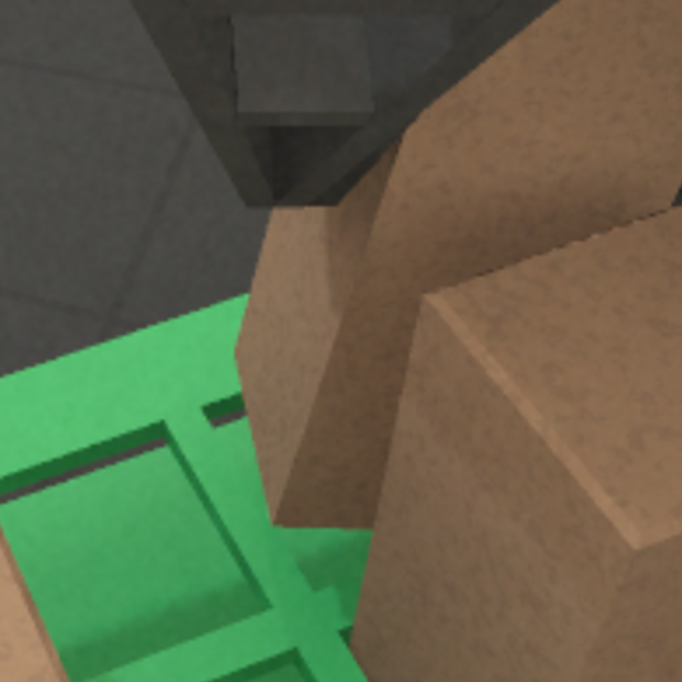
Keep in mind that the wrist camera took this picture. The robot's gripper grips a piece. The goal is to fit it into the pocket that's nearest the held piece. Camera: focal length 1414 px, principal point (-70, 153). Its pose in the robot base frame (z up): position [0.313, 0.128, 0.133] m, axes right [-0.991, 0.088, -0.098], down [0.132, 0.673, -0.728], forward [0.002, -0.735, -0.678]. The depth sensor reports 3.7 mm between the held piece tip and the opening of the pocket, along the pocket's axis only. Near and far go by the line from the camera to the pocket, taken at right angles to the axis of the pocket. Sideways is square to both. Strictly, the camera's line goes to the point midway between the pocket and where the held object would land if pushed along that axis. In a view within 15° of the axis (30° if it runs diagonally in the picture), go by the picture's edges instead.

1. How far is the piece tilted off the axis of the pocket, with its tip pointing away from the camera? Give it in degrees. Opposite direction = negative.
-6

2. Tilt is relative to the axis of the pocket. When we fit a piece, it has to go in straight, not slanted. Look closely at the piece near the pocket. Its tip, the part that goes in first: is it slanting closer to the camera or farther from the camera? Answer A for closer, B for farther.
A

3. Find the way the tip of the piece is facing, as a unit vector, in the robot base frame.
[0.15, 0.04, -0.99]

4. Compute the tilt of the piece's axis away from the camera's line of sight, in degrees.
43 deg

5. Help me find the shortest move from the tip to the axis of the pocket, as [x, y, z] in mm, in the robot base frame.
[-0.6, -1.1, 0.0]

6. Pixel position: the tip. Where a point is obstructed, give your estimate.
(358, 442)

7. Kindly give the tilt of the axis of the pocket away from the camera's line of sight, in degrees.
36 deg

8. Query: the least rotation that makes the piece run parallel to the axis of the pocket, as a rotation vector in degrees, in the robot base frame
[-3, 9, 0]

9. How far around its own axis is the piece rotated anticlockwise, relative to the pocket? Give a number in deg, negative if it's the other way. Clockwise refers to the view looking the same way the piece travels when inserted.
-19

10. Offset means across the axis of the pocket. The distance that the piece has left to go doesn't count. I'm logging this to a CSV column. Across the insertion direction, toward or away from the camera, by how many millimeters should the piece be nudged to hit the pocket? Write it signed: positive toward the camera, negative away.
-1.2

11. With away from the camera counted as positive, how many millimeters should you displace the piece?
1.2 mm

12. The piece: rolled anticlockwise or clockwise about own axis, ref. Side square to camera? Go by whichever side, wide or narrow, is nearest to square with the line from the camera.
anticlockwise

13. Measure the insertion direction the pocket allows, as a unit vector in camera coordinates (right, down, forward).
[0.10, 0.73, 0.68]

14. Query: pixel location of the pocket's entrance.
(356, 456)

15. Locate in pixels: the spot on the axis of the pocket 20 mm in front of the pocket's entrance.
(385, 303)

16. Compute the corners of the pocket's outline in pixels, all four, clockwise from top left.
(199, 406), (394, 337), (528, 509), (313, 592)

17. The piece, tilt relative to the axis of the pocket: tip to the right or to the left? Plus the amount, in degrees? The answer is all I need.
left, 7 deg

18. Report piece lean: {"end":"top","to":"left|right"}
{"end":"top","to":"right"}
